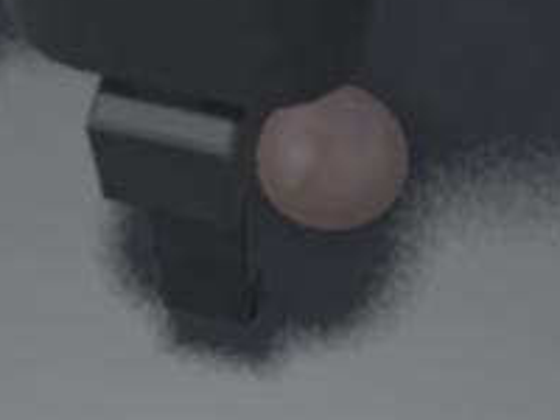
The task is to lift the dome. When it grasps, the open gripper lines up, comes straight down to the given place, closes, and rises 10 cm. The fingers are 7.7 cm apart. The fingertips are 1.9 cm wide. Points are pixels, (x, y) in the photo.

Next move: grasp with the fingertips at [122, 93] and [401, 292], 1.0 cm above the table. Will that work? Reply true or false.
false
